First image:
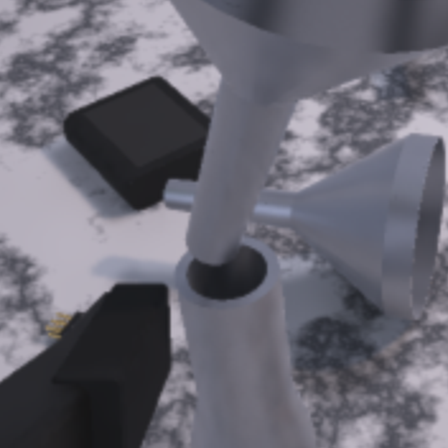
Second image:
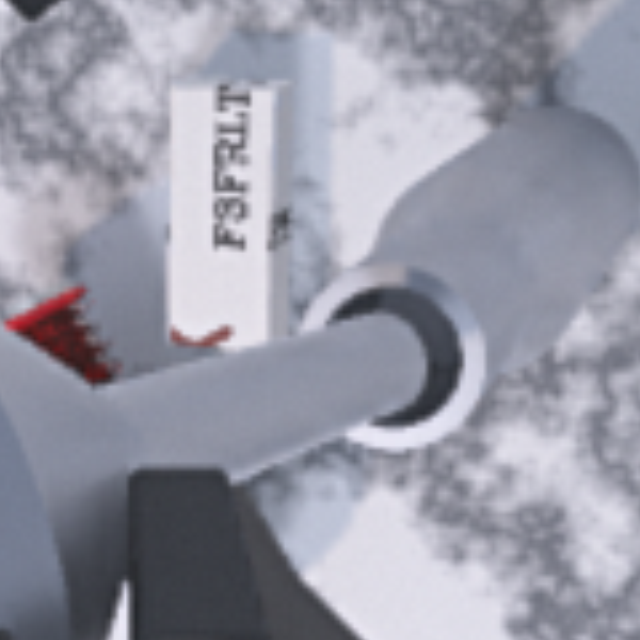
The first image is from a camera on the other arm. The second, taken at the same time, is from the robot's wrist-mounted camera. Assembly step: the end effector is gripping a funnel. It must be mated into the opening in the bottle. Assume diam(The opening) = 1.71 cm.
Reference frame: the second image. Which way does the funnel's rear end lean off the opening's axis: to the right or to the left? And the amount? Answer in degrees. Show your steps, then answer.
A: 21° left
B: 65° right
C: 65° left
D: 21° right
Leading end at (383, 361)
50 mm back along its center line: (85, 467)
If it were straight, that would be at (259, 485)
The difference has a component of 187.1 px to the left
At about 10.48 px/mm, that's 187.1 / 10.48 = 17.9 mm
Its rear end leans asin(17.9 / 50) = 21° that way, so its leading end points to the right
Answer: A
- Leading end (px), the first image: (212, 242)
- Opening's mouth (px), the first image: (227, 271)
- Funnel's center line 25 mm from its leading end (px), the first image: (236, 164)
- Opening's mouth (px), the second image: (389, 357)
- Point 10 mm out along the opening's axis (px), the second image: (370, 377)
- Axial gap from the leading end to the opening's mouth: 8.9 mm
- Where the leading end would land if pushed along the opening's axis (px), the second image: (400, 344)
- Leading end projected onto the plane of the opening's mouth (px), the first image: (217, 273)
